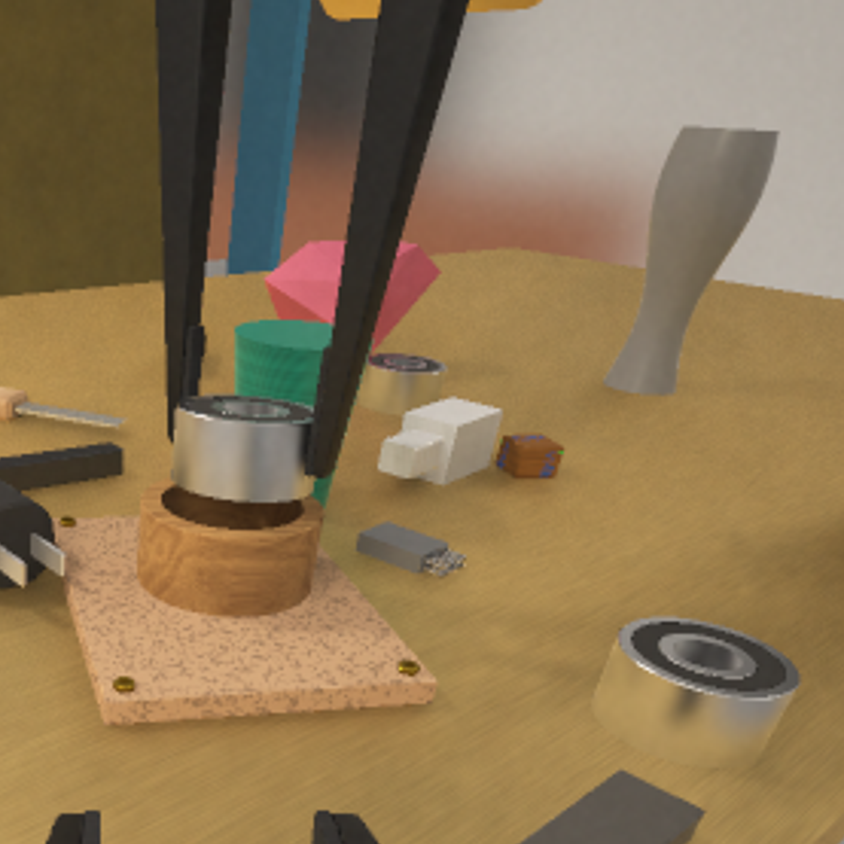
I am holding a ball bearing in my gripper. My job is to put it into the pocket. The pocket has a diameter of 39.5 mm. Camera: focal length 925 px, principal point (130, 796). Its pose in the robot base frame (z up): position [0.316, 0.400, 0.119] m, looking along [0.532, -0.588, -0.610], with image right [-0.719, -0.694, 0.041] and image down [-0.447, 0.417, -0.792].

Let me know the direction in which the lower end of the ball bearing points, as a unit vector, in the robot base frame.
[-0.05, 0.07, -1.00]

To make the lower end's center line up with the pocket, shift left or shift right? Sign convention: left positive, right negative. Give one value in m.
0.0020

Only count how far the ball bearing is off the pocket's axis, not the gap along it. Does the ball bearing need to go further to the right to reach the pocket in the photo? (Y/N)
N

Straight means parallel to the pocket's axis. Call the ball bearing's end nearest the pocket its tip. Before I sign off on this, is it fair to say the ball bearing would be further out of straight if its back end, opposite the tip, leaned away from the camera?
Yes

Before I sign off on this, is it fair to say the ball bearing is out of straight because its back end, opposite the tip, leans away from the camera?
Yes

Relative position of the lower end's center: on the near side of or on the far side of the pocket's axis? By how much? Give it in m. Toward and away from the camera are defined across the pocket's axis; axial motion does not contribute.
Hard to tell from this view: probably between 0.0080 m to the near side and 0.0030 m to the far side. A closer look or another angle would help.

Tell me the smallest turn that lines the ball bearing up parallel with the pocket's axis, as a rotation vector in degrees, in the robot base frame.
[-4, -3, 0]

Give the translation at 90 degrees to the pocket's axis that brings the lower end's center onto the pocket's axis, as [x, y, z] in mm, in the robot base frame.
[0.9, 2.2, 0.0]

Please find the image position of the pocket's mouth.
(232, 502)

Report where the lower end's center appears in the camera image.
(241, 482)

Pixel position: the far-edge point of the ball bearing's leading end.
(243, 465)

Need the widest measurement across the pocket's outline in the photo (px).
143

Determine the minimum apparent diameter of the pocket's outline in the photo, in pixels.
50

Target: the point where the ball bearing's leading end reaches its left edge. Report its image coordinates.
(171, 475)

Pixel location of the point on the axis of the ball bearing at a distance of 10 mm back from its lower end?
(246, 444)

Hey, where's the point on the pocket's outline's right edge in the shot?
(303, 508)

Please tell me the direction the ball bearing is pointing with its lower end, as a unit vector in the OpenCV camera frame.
[-0.06, 0.84, 0.54]

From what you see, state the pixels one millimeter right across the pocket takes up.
3.6

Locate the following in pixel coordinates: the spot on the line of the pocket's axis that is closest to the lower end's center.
(234, 483)

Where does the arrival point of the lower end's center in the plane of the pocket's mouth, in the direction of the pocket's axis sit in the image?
(239, 501)

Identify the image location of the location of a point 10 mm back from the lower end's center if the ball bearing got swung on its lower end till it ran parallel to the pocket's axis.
(246, 444)
